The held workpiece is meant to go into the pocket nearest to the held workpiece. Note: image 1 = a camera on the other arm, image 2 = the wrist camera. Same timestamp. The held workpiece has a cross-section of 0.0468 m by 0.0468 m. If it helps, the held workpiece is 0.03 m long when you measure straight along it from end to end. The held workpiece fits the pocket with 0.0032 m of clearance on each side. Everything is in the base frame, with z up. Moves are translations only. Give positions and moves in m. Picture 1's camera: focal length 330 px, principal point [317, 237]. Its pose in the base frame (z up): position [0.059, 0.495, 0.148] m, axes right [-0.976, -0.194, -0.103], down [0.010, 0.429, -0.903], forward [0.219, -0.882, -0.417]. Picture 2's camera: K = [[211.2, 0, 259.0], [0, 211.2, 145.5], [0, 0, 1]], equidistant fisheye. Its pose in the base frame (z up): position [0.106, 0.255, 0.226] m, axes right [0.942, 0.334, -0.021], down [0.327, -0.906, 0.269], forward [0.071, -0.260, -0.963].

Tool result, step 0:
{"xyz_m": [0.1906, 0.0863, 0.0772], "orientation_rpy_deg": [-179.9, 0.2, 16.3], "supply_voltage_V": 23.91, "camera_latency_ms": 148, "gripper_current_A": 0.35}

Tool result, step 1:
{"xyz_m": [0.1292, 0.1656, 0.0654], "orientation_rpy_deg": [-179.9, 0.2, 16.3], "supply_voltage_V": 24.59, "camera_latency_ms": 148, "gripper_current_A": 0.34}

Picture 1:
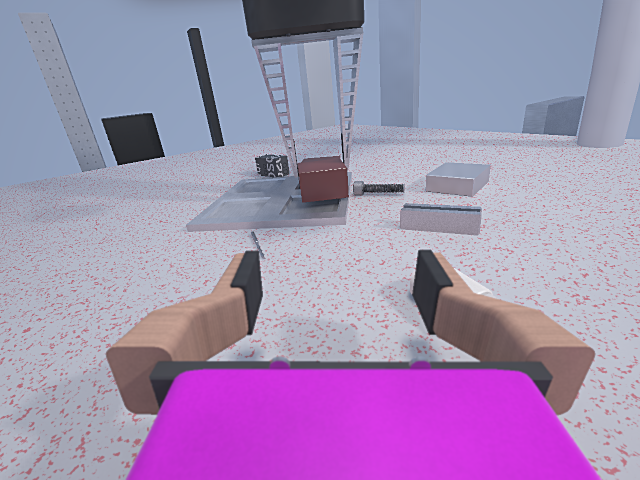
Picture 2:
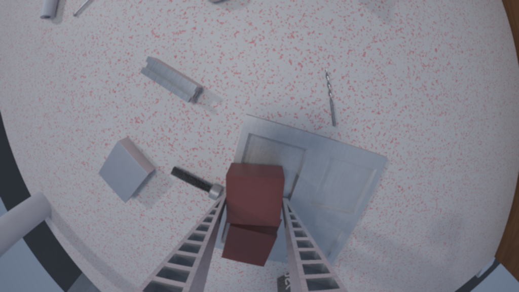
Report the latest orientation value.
[-179.9, 0.2, 16.3]
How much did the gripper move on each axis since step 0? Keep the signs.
[-0.0614, 0.0793, -0.0118]
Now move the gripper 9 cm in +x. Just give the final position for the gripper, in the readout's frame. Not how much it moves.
[0.2192, 0.1656, 0.0654]
